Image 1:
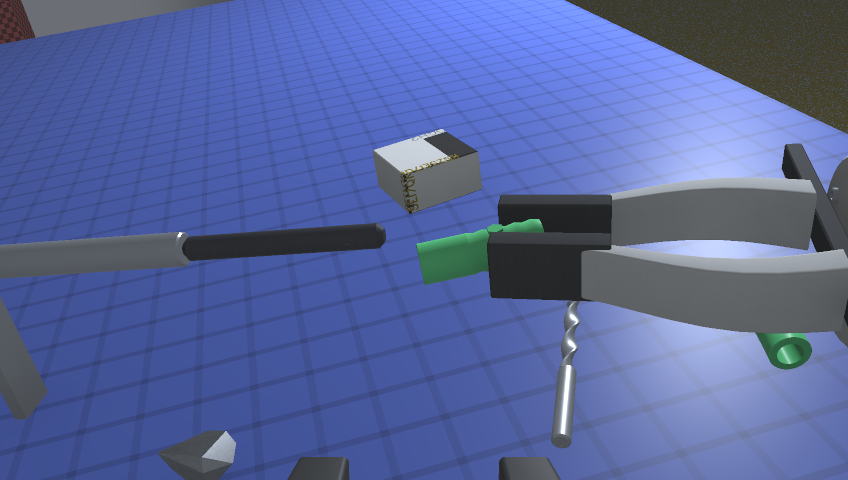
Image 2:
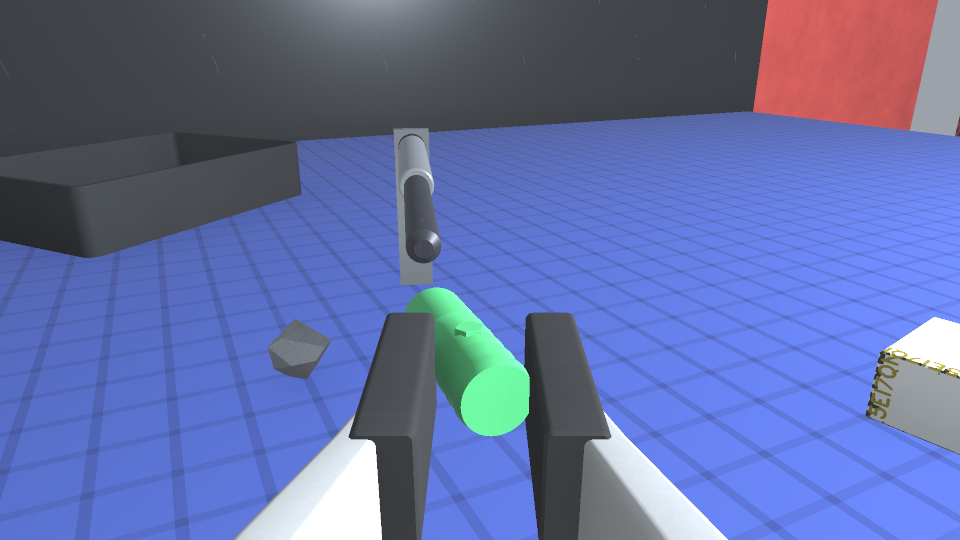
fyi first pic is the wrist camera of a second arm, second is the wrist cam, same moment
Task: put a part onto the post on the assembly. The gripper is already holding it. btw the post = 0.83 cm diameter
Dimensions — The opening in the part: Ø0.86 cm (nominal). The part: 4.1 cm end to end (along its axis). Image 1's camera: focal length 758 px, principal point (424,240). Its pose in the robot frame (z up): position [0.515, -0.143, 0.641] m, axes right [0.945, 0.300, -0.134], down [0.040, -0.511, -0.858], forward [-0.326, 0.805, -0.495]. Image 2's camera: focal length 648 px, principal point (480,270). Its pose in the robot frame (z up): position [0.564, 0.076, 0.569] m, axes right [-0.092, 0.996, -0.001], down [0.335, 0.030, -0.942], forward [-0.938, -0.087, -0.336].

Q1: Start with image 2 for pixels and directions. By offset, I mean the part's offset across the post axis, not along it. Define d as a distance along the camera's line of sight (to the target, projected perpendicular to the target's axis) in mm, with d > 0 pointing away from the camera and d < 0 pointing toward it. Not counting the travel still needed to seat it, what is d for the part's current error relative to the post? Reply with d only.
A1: 13.0
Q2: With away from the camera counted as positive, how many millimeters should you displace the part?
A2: -13.0 mm
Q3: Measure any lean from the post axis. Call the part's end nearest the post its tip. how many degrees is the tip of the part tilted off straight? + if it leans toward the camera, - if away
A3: -2°
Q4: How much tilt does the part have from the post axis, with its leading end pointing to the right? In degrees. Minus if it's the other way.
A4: -12
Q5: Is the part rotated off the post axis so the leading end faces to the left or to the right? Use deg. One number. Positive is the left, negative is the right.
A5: 12
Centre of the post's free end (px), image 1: (384,235)
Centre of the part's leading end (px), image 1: (420,264)
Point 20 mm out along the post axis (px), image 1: (446,231)
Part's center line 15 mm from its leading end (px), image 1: (464,255)
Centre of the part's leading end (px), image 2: (433,316)
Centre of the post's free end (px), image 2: (423,249)
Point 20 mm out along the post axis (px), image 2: (427,279)
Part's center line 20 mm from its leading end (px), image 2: (460,351)
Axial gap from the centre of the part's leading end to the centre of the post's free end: 9.7 mm
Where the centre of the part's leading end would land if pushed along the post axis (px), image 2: (431,300)
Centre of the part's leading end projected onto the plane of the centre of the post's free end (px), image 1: (391,266)
